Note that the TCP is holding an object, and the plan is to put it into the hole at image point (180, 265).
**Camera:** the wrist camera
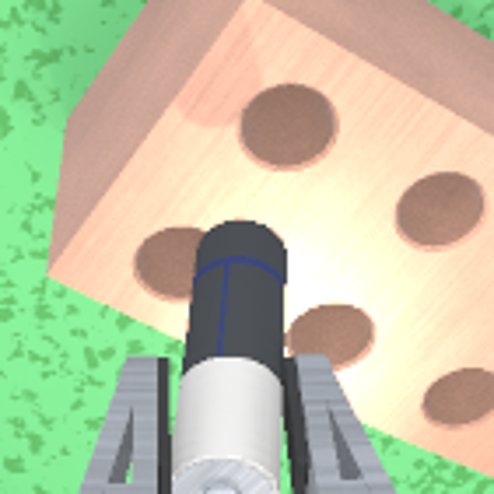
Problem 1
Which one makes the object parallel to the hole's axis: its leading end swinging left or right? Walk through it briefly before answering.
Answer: Leading end at (241, 253)
30 mm back along its center line: (231, 386)
If it were straight, that would be at (254, 381)
The difference has a component of 23.1 px left
At about 7.27 px/mm, that's 23.1 / 7.27 = 3.2 mm
Its tail end leans asin(3.2 / 30) = 6° that way, so its leading end points right
=> left
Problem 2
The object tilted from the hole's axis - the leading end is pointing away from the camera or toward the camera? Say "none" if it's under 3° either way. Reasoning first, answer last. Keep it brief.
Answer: Leading end at (241, 253)
30 mm back along its center line: (231, 386)
If it were straight, that would be at (254, 381)
The difference has a component of 4.3 px away from the camera
At about 5.26 px/mm, that's 4.3 / 5.26 = 0.8 mm
Its tail end leans asin(0.8 / 30) = 2° that way, so its leading end points toward the camera
=> none
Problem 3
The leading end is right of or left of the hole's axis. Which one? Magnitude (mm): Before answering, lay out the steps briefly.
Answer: Leading end at (241, 253), hole at (180, 265)
Gap along the axis ≈ 20.0 mm
Pushed straight in, it lands at (235, 185)
Its miss has a component of 59.1 px right
Scale that way ≈ 5.71 px/mm
Offset = 59.1 / 5.71 = 10.4 mm
=> 10.4 mm right
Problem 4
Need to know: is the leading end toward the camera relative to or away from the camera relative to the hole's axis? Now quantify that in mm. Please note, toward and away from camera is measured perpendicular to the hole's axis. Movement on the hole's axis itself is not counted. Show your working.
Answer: Leading end at (241, 253), hole at (180, 265)
Gap along the axis ≈ 20.0 mm
Pushed straight in, it lands at (235, 185)
Its miss has a component of 76.7 px toward the camera
Scale that way ≈ 4.64 px/mm
Offset = 76.7 / 4.64 = 16.5 mm
=> 16.5 mm toward
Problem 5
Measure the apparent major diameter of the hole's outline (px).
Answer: 89
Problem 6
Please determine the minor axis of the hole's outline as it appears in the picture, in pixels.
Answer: 70
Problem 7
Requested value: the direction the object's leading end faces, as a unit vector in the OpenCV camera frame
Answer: [0.10, -0.43, 0.90]
